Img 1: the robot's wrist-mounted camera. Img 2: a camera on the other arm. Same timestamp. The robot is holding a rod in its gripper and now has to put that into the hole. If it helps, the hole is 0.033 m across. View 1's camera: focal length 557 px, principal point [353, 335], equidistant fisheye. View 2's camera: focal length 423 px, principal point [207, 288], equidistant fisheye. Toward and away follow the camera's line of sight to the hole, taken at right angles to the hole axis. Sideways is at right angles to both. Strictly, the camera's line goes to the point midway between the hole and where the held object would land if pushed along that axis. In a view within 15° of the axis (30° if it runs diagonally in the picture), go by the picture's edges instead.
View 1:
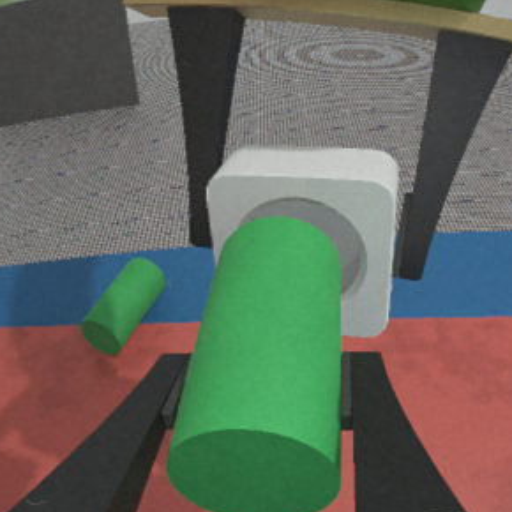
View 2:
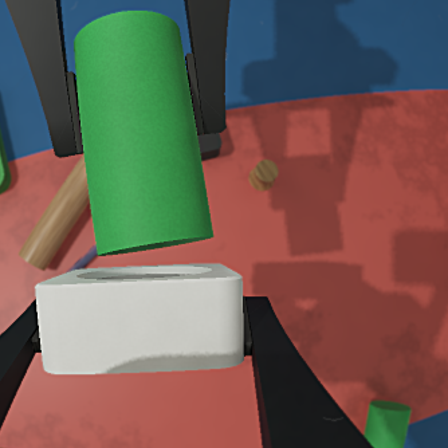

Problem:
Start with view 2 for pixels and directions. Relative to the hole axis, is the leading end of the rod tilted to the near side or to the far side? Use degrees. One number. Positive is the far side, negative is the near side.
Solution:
-4
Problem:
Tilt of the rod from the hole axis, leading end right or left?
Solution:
right
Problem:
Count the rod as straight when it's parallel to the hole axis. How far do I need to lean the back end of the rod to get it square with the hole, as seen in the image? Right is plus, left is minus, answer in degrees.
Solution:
7°
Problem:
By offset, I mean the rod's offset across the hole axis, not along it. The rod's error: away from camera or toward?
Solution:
Toward the camera.
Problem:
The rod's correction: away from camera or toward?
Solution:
Away from the camera.
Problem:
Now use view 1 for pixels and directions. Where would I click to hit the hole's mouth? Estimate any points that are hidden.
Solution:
[298, 259]
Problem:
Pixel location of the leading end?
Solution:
[279, 269]
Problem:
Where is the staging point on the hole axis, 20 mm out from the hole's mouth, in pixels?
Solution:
[282, 304]
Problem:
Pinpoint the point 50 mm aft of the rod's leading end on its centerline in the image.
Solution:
[259, 426]
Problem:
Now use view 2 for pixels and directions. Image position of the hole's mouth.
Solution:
[144, 271]
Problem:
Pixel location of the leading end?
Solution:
[155, 246]
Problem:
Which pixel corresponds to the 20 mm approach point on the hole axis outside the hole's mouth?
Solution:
[141, 198]
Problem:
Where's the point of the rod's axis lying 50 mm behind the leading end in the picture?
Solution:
[131, 75]
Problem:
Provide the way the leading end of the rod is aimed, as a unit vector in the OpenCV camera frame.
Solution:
[0.16, 0.99, 0.07]
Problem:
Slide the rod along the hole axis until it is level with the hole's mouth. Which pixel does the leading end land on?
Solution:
[157, 271]
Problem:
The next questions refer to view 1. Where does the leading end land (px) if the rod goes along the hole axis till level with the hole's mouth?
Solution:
[284, 255]
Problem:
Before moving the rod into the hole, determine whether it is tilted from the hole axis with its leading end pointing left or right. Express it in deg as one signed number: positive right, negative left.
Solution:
-8
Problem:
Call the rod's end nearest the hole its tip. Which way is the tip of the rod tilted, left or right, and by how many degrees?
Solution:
Left, 8 degrees
